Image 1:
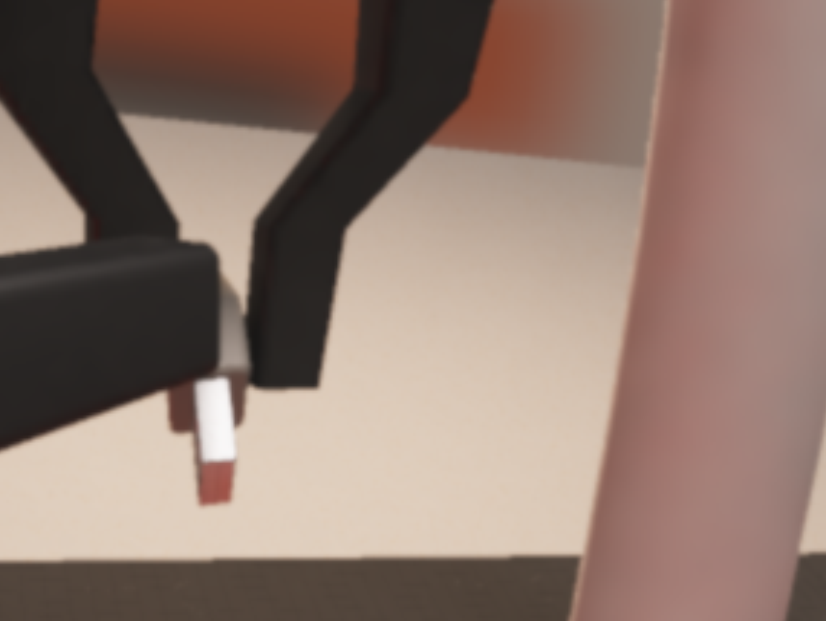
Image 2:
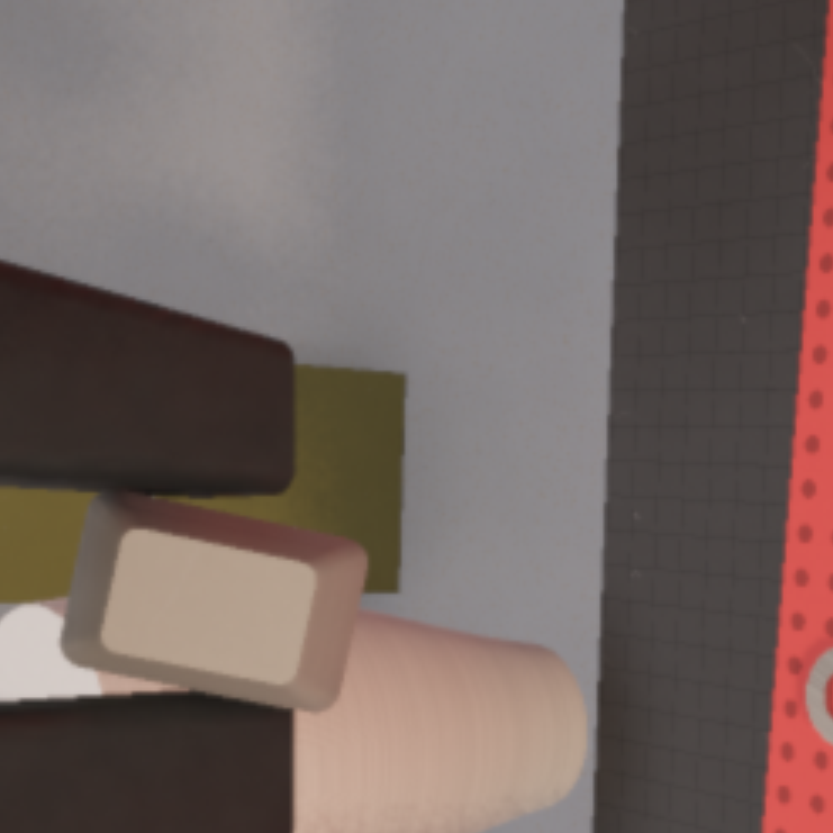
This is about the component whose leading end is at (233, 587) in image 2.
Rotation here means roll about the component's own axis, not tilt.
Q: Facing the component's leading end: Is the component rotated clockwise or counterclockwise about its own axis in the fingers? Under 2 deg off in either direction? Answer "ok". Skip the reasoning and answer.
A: Counterclockwise
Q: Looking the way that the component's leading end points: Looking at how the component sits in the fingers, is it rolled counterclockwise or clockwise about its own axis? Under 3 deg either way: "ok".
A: Clockwise
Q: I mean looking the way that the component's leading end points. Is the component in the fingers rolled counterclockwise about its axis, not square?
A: No
